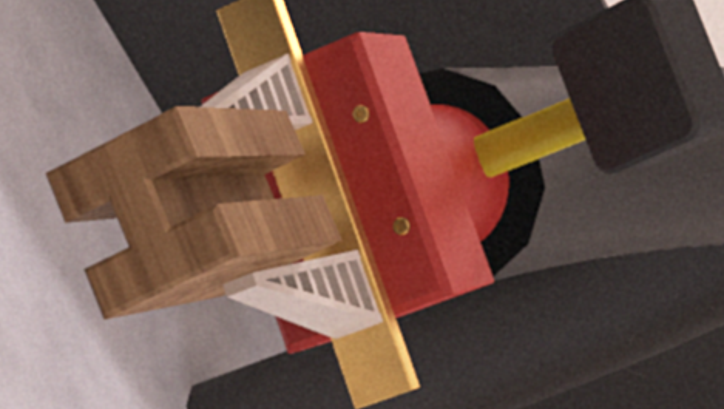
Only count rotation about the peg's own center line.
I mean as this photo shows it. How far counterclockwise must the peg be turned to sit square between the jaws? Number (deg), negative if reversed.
-4.0

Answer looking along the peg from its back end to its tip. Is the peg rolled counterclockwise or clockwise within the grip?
Clockwise

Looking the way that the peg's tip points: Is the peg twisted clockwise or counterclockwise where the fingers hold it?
Clockwise

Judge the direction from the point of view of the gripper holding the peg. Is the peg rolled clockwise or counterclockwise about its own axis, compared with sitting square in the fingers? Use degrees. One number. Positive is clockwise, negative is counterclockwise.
+4.0
